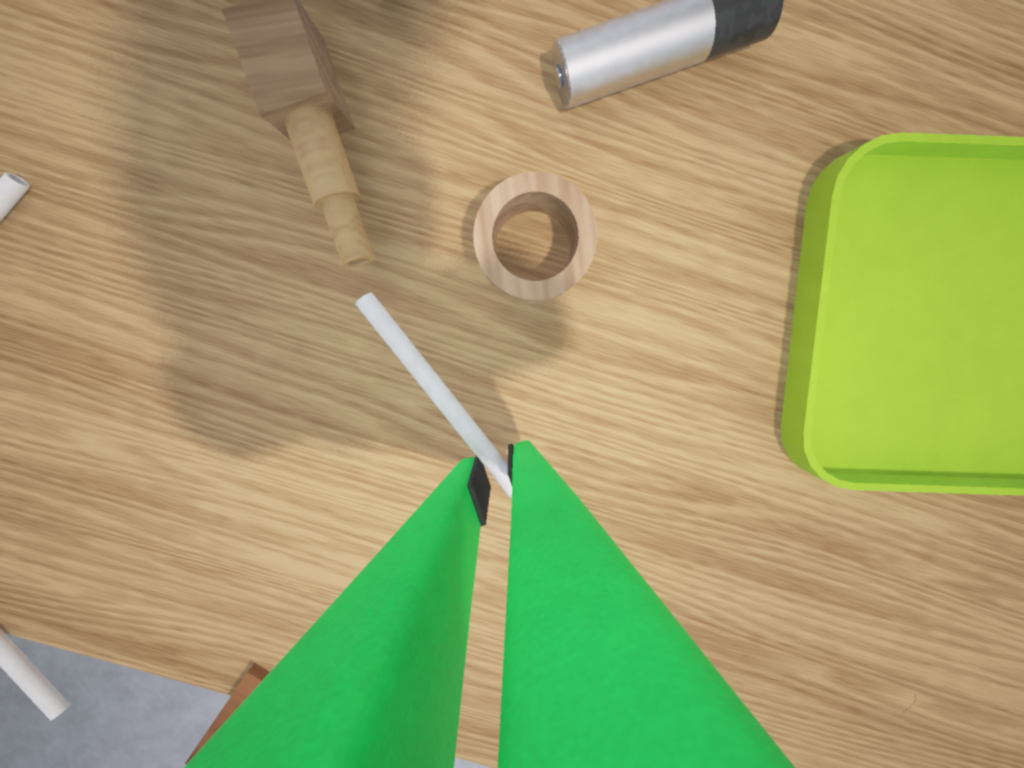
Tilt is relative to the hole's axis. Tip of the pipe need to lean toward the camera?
Yes
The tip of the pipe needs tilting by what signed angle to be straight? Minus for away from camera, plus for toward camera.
+7°
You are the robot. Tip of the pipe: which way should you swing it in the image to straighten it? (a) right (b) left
a
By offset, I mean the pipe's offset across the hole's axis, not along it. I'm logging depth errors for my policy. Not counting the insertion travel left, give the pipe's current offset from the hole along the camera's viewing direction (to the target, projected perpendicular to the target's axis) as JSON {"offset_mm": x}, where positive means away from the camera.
{"offset_mm": -7.1}
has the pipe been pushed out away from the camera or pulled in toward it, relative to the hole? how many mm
pulled in toward the camera, 7.1 mm
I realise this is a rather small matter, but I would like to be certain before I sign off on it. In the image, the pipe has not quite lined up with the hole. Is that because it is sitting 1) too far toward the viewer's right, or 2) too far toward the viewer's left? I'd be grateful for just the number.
2
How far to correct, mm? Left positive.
-2.2 mm
